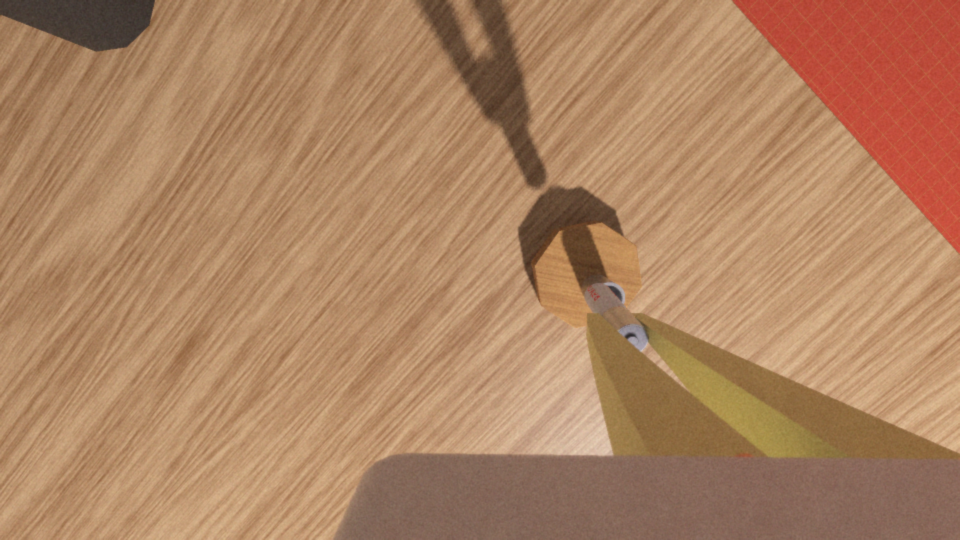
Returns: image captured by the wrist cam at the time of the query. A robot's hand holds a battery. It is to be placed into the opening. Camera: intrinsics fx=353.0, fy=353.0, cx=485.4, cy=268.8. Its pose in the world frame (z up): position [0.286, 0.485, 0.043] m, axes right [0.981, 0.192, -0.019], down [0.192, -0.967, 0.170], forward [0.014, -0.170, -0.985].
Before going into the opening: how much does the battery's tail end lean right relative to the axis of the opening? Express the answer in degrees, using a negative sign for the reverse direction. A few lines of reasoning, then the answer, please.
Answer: Leading end at (597, 295)
50 mm back along its center line: (631, 340)
If it were straight, that would be at (633, 325)
The difference has a component of 1.1 px left
At about 2.5 px/mm, that's 1.1 / 2.5 = 0.4 mm
Its tail end leans asin(0.4 / 50) = 0° that way
=> 0

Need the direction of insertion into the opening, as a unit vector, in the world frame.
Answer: [0.00, 0.00, -1.00]

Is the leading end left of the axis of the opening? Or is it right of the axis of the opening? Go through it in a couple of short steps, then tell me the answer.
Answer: Leading end at (597, 295), opening at (608, 298)
Gap along the axis ≈ 8.1 mm
Pushed straight in, it lands at (593, 291)
Its miss has a component of 15.8 px left
Scale that way ≈ 1.78 px/mm
Offset = 15.8 / 1.78 = 8.9 mm
=> left

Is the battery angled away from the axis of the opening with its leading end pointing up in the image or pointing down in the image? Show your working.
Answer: Leading end at (597, 295)
50 mm back along its center line: (631, 340)
If it were straight, that would be at (633, 325)
The difference has a component of 15.3 px down in the image
At about 2.37 px/mm, that's 15.3 / 2.37 = 6.5 mm
Its tail end leans asin(6.5 / 50) = 7° that way, so its leading end points up in the image
=> up

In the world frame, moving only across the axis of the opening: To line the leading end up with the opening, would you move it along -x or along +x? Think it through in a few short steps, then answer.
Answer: Move right ≈ 8.9 mm, along [0.98, 0.19, 0.00]
Move down in the image ≈ 3.8 mm, along [0.19, -0.98, 0.00]
x: 8.9 × 0.98 + 3.8 × 0.19 = 9.4 mm
=> +x

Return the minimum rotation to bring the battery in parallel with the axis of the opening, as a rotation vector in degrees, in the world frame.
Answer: [-7, -1, 0]

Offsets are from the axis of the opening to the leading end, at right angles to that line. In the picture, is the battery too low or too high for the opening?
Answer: It's too high in the picture.

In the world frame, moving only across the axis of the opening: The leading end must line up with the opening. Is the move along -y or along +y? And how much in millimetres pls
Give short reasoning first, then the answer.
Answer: Move right ≈ 8.9 mm, along [0.98, 0.19, 0.00]
Move down in the image ≈ 3.8 mm, along [0.19, -0.98, 0.00]
y: 8.9 × 0.19 + 3.8 × -0.98 = -2.0 mm
=> -y, 2.0 mm
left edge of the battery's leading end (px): (584, 295)
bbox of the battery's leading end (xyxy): [584, 282, 610, 307]
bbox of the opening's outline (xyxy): [595, 285, 621, 311]
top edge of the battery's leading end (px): (598, 282)
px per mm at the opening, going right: 1.8
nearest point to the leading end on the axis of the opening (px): (613, 302)
